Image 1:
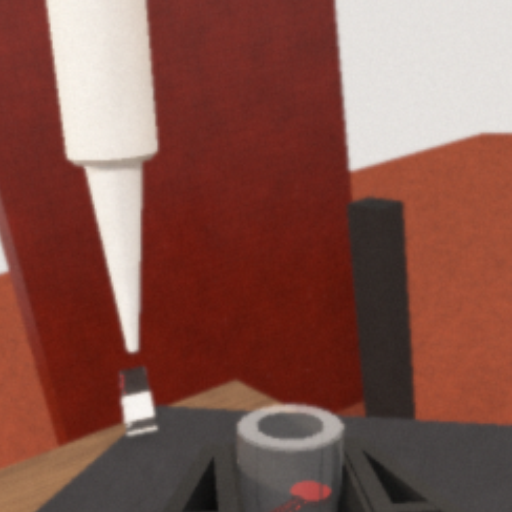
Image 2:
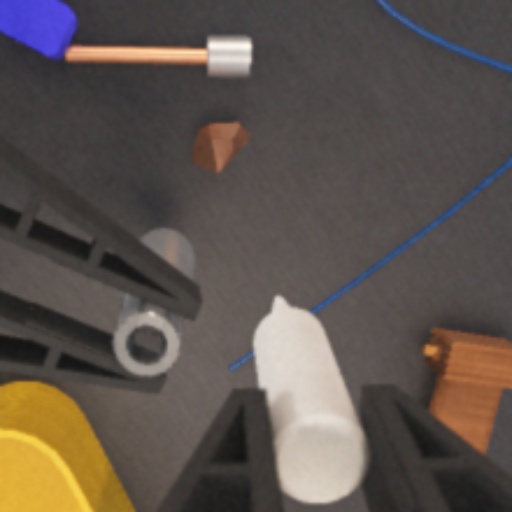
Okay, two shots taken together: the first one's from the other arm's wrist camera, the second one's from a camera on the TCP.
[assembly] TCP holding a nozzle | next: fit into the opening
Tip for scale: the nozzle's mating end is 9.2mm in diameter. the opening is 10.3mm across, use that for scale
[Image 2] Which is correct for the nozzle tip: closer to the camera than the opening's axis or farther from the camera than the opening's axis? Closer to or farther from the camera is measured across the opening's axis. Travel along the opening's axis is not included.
Closer
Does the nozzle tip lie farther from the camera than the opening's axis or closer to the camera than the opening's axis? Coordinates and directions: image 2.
Closer
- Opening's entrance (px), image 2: (146, 345)
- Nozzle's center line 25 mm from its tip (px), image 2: (286, 331)
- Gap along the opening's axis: 5 mm
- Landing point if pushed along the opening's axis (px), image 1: (135, 378)
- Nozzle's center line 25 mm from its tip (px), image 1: (117, 202)
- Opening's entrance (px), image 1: (290, 425)
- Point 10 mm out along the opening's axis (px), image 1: (290, 363)
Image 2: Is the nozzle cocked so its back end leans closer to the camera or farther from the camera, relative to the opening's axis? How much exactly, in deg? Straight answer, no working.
1° closer
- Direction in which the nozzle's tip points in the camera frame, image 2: [0.00, -0.38, 0.92]
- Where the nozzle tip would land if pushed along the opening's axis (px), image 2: (277, 293)
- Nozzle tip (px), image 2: (278, 299)
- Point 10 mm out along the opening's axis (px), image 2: (144, 359)
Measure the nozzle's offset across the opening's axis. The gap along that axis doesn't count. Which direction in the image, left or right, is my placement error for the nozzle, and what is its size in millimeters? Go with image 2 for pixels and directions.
Right, 31 mm
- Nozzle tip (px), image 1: (133, 349)
